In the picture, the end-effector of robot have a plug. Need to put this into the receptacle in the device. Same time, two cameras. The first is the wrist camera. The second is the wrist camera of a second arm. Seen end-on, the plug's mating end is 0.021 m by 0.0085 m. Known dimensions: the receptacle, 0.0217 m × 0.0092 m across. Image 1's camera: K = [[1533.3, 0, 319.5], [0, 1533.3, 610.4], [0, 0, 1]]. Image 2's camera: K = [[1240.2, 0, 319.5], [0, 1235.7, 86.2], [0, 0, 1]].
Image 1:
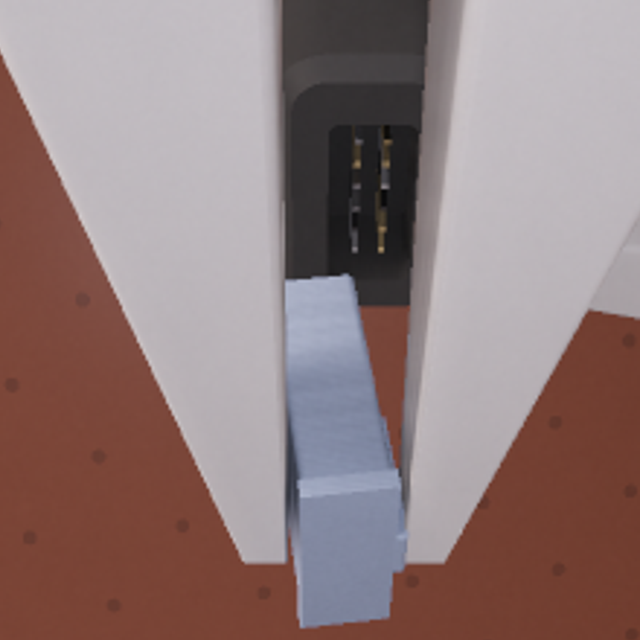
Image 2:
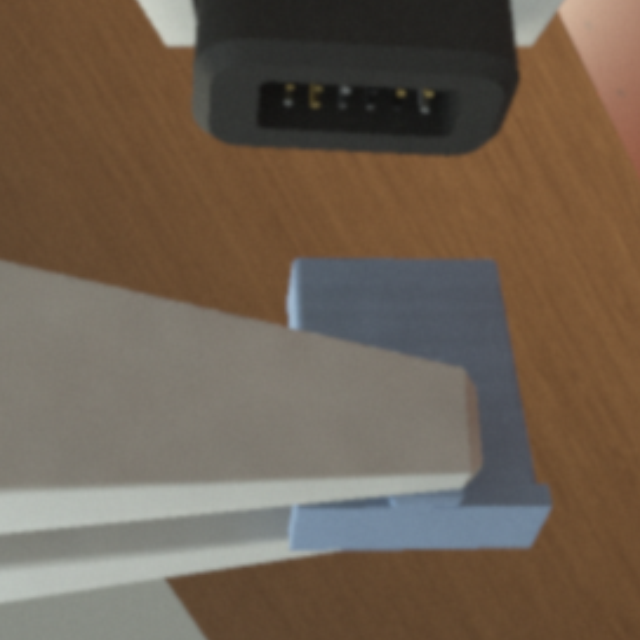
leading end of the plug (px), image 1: [309, 348]
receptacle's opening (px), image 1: [370, 207]
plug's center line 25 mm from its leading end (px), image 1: [345, 548]
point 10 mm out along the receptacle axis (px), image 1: [372, 274]
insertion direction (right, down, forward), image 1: [0.00, -0.84, 0.55]
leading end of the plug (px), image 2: [391, 280]
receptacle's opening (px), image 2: [358, 110]
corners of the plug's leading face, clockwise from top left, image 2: [293, 255], [498, 257], [482, 303], [287, 302]
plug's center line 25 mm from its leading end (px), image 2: [416, 511]
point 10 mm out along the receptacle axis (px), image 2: [360, 190]
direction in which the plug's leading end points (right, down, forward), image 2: [-0.05, -0.74, 0.68]
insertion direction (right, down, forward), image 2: [0.00, -0.82, 0.57]
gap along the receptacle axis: 16.8 mm
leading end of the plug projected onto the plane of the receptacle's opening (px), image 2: [385, 144]
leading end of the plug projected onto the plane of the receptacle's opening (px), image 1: [309, 234]
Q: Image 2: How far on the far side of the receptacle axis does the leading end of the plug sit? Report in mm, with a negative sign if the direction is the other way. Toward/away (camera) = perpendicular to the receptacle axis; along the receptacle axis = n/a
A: 7.0
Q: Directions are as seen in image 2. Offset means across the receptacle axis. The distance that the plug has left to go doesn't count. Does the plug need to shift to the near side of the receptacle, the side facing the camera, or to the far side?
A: near
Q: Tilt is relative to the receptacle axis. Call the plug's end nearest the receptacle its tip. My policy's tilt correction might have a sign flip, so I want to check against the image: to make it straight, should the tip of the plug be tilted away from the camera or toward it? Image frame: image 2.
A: The tip should be tilted toward the camera.
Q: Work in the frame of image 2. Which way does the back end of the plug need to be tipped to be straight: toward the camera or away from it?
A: The back end needs to be tipped away from the camera.
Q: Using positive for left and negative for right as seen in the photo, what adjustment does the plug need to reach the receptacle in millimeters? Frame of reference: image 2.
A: +2.9 mm
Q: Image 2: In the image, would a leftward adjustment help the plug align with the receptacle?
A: Yes
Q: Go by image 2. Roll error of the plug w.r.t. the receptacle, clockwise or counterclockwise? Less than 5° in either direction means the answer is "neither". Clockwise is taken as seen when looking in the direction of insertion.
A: neither
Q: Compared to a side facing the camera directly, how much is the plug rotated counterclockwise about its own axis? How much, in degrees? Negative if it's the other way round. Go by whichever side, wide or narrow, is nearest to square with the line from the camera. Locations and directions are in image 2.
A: -11
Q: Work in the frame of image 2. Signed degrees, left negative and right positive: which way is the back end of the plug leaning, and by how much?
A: +3°
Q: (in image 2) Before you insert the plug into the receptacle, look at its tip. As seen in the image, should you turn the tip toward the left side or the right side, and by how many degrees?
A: The right side, 3 degrees
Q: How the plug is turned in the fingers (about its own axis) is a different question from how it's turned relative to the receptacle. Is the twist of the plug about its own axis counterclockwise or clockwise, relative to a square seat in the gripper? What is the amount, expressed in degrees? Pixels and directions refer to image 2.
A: 0°
